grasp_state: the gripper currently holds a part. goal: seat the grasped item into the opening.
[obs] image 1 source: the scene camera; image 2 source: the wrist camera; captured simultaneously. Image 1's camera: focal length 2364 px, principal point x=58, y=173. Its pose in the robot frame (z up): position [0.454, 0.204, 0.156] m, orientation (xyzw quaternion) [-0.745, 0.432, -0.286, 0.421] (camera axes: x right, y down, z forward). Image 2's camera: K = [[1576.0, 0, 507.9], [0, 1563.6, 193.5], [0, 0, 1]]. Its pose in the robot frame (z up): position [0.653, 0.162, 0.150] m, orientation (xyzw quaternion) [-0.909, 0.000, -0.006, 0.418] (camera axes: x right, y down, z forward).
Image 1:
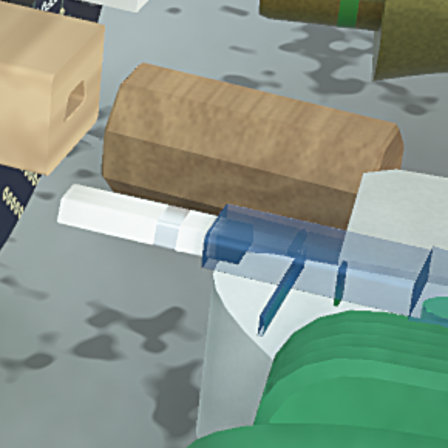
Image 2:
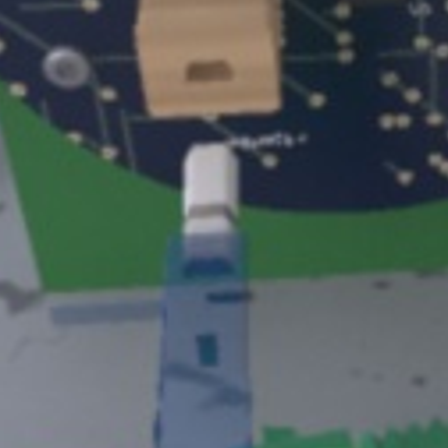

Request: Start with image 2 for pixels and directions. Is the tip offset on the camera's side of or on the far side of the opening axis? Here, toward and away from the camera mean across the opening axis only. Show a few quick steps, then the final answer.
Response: Image 2: tip at x=210, y=153, opening at x=209, y=72
Image 1: tip at x=67, y=201, opening at x=75, y=99
Let g be the gap along the axis, d the offset away from image 2's camera, and s the offset to the right in image 2
s ≈ 0.7 mm
In image 2 it looks 8.3 mm out along the axis: 0.59 g + 0.81 d = 8.3
In image 1 it looks 1.4 mm out along the axis: 0.95 g + 0.1 d + 0.29 s = 1.4
Solving: g = 0.2 mm, d = 10.1 mm
=> far side
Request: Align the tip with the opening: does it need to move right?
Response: no
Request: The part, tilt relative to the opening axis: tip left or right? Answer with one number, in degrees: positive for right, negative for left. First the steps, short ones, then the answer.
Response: Tip at x=210, y=153
30 mm back along its center line: x=205, y=366
If it were straight, that would be at x=196, y=369
The difference has a component of 8.4 px right
At about 11.71 px/mm, that's 8.4 / 11.71 = 0.7 mm
Its back end leans asin(0.7 / 30) = 1° that way, so its tip points left
=> -1
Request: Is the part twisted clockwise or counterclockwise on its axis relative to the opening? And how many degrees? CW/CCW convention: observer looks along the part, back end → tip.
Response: clockwise, 2°
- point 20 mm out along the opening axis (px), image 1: x=287, y=150
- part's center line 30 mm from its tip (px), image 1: x=384, y=274
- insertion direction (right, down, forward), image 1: [-0.92, -0.23, 0.30]
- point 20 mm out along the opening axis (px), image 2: x=199, y=205
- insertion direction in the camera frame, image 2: [-0.10, -0.65, 0.75]
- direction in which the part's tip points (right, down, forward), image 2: [-0.13, -0.64, 0.76]
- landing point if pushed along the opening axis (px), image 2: x=211, y=152
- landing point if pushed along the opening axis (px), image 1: x=64, y=200
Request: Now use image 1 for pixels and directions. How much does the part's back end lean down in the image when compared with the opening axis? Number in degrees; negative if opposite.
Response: -1
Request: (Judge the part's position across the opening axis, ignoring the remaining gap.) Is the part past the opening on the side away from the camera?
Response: Yes
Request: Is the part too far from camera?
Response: Yes
